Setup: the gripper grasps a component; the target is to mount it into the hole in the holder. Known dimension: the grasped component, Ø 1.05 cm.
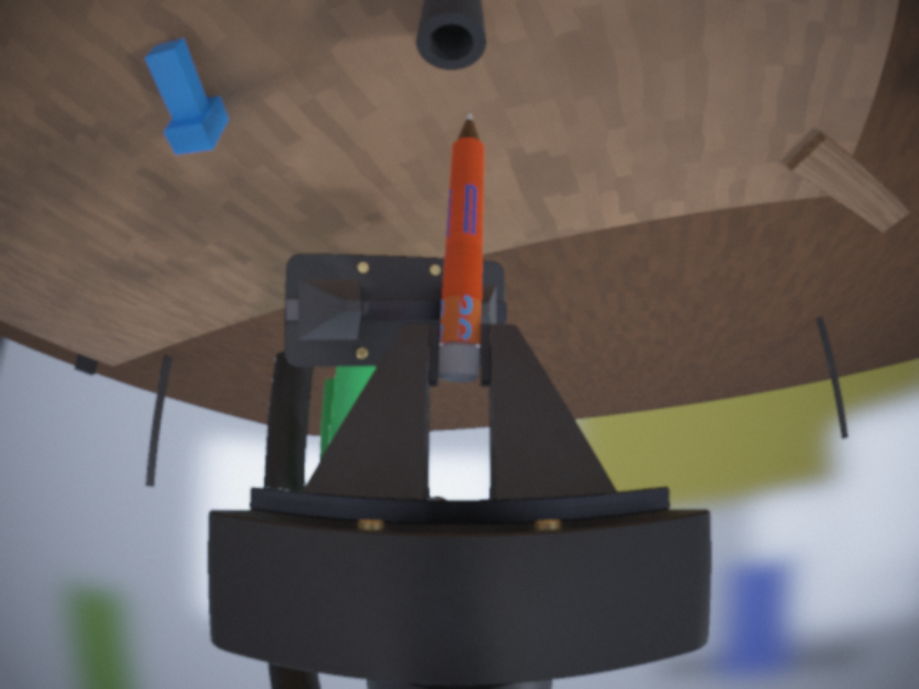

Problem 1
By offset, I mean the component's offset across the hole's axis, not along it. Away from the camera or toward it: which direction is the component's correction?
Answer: Toward the camera.
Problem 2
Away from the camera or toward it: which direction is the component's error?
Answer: Away from the camera.
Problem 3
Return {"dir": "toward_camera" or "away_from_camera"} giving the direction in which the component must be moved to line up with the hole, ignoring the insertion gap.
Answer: {"dir": "toward_camera"}
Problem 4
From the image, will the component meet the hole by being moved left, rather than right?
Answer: Yes
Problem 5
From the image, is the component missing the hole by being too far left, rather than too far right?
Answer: No
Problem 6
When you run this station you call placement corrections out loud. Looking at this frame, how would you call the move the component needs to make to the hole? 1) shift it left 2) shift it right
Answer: 1
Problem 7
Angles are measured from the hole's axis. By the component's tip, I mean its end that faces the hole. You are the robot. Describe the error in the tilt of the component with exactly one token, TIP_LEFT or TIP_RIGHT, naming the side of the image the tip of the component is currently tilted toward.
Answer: TIP_RIGHT
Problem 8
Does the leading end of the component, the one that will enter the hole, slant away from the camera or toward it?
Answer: toward
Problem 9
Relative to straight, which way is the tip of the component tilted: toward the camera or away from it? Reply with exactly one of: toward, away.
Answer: toward
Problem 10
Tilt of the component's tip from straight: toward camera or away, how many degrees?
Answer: Toward, 8°
